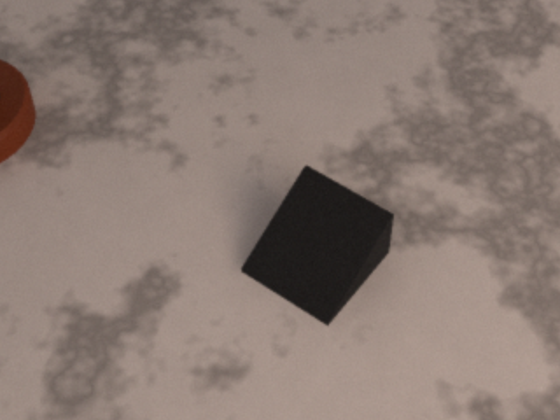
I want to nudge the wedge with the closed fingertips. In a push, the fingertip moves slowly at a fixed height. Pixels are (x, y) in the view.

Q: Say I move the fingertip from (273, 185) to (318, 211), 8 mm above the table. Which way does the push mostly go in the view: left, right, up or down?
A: right

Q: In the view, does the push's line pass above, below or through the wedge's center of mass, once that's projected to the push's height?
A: Above it

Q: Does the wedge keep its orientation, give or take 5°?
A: No.
